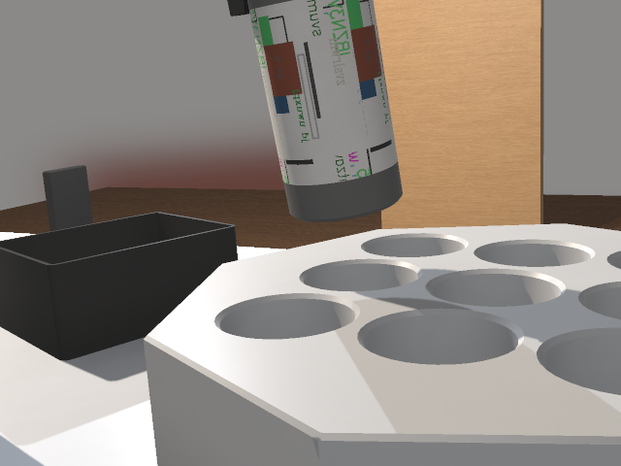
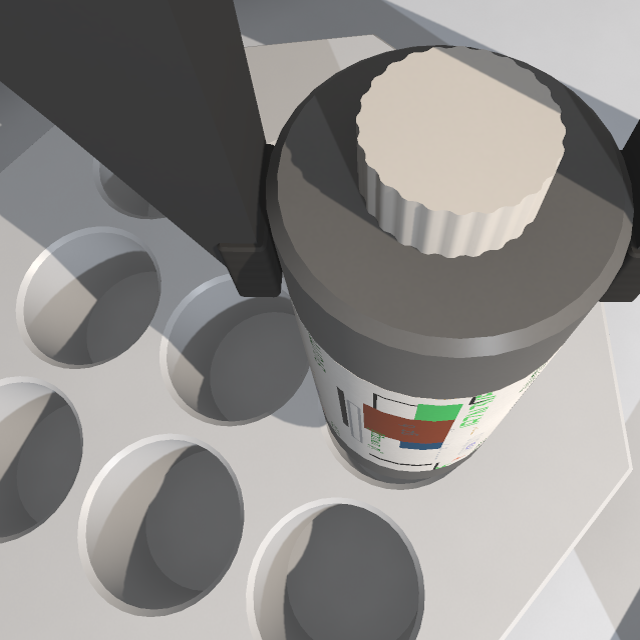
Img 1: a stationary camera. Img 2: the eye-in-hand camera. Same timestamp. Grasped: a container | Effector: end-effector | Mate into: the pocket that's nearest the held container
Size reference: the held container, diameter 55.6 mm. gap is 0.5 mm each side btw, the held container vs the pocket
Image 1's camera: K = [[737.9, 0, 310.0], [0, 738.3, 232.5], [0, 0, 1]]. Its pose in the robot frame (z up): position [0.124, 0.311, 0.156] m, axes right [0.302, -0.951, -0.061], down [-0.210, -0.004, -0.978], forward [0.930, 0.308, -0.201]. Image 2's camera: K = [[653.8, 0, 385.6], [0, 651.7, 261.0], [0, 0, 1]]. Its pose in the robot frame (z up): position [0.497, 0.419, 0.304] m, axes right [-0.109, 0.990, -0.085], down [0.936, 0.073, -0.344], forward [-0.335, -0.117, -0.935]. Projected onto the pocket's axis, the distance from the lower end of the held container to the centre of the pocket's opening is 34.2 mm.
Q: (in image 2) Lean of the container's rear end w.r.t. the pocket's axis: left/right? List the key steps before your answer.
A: Leading end at (409, 388)
50 mm back along its center line: (419, 335)
If it were straight, that would be at (398, 356)
The difference has a component of 21.1 px right
At about 4.06 px/mm, that's 21.1 / 4.06 = 5.2 mm
Its rear end leans asin(5.2 / 50) = 6° that way, so its leading end points left
Answer: right
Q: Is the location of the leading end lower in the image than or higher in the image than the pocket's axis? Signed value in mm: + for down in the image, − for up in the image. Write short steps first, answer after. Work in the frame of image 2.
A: Leading end at (409, 388), pocket at (399, 402)
Gap along the axis ≈ 34.2 mm
Pushed straight in, it lands at (414, 404)
Its miss has a component of 1.7 px down in the image
Scale that way ≈ 2.76 px/mm
Offset = 1.7 / 2.76 = 0.6 mm
Answer: 0.6
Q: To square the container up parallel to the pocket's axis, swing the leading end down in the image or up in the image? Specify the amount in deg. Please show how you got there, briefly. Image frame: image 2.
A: Leading end at (409, 388)
50 mm back along its center line: (419, 335)
If it were straight, that would be at (398, 356)
The difference has a component of 20.2 px up in the image
At about 3.98 px/mm, that's 20.2 / 3.98 = 5.1 mm
Its rear end leans asin(5.1 / 50) = 6° that way, so its leading end points down in the image
Answer: 6 degrees up
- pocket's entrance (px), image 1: (360, 273)
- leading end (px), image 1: (346, 205)
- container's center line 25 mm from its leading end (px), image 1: (337, 155)
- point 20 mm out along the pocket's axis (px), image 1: (358, 234)
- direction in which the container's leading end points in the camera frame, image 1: [0.18, 0.94, 0.28]
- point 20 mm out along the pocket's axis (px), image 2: (395, 394)
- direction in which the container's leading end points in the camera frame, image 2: [-0.02, 0.44, 0.90]
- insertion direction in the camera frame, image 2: [0.08, 0.34, 0.94]
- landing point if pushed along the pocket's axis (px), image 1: (350, 273)
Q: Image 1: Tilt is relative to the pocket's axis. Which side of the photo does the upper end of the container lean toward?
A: The left.
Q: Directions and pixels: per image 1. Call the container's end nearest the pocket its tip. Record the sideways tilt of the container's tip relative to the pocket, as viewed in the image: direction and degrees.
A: Right, 7°
